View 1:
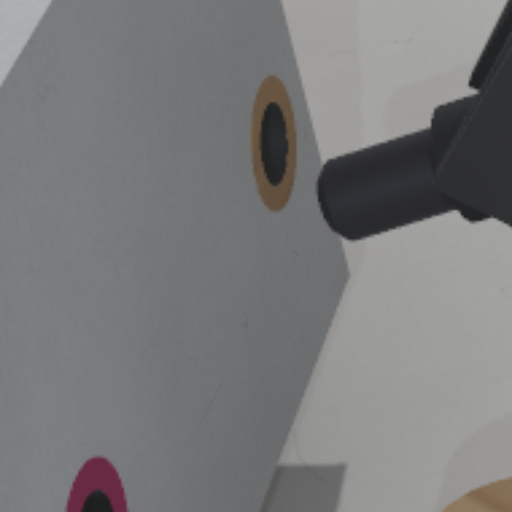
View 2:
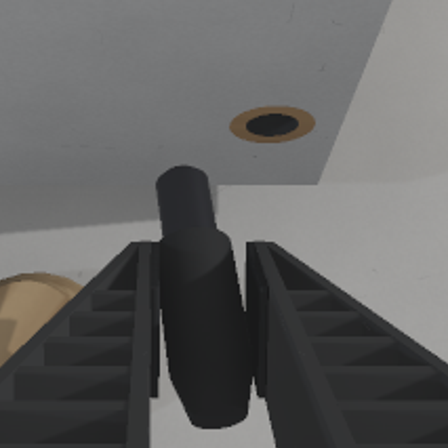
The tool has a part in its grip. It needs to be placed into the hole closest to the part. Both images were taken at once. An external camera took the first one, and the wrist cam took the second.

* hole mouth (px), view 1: [274, 143]
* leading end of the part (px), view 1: [329, 204]
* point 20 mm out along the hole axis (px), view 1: [455, 137]
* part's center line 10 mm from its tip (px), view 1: [420, 175]
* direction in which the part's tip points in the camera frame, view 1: [-0.93, 0.29, 0.22]
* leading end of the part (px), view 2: [180, 176]
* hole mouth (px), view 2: [272, 125]
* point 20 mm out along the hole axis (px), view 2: [278, 236]
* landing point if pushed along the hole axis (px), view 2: [180, 116]
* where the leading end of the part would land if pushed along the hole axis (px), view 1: [227, 207]

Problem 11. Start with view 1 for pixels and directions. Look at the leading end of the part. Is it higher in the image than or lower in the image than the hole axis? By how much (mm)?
6.4 mm lower

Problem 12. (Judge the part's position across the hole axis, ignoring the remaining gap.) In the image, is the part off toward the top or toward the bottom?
Bottom

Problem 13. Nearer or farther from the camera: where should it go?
farther

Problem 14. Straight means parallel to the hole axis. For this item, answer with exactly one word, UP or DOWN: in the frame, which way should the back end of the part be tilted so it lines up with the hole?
DOWN

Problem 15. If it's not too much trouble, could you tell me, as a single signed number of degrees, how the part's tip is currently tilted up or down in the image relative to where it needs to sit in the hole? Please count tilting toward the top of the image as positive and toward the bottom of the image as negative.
-15°

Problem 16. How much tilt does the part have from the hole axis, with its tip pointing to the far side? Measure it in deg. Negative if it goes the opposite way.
+3

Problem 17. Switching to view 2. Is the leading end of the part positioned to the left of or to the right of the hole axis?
left

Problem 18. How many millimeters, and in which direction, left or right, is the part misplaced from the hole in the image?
15.5 mm, left
